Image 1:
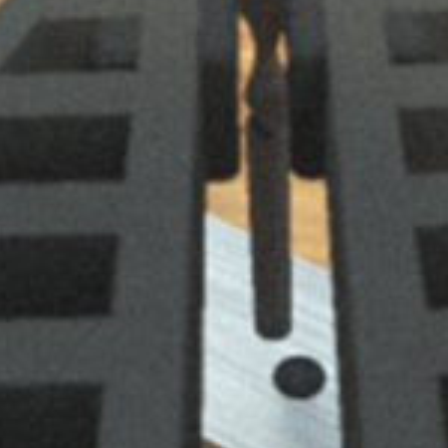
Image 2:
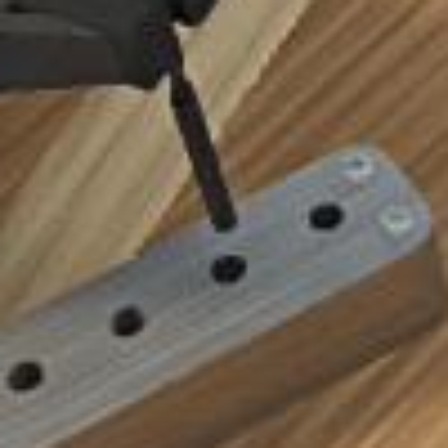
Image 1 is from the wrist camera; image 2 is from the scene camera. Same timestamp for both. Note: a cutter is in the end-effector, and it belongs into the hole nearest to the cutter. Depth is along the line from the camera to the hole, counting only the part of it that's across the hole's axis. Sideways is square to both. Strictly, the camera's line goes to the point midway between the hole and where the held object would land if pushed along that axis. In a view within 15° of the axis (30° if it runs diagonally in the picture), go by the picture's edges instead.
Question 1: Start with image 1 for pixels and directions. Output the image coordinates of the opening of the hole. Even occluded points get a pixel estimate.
[299, 377]
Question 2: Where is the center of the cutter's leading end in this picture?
[273, 328]
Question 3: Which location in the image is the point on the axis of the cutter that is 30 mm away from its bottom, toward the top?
[265, 94]
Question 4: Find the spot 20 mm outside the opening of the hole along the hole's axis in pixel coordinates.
[299, 240]
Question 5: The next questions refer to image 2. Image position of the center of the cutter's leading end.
[225, 224]
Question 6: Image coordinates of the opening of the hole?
[228, 269]
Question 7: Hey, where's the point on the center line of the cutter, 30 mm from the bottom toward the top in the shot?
[179, 86]
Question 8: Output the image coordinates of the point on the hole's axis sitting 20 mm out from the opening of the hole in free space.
[197, 183]
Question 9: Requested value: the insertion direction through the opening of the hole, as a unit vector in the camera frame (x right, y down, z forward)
[0.07, 0.60, 0.80]
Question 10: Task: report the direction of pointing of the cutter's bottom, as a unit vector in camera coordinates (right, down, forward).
[0.07, 0.61, 0.79]
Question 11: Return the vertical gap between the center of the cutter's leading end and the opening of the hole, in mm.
7.7 mm
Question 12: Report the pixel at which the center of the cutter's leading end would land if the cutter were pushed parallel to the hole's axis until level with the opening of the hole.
[236, 256]
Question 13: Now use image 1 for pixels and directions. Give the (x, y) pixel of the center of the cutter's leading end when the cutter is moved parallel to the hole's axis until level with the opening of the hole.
[274, 377]
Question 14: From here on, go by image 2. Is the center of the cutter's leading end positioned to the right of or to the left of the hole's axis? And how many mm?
right, 1.8 mm
